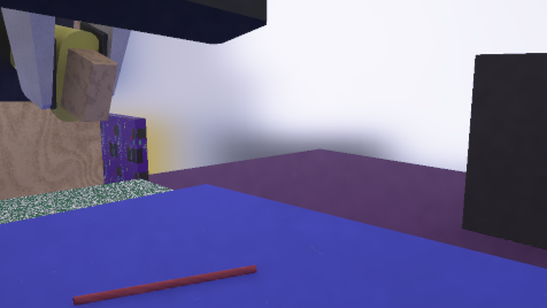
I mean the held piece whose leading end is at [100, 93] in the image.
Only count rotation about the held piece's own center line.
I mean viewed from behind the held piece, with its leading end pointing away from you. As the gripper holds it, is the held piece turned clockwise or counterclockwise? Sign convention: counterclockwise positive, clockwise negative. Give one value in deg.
8.5
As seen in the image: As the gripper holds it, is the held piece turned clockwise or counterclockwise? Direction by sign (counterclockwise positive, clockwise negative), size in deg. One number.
-8.5
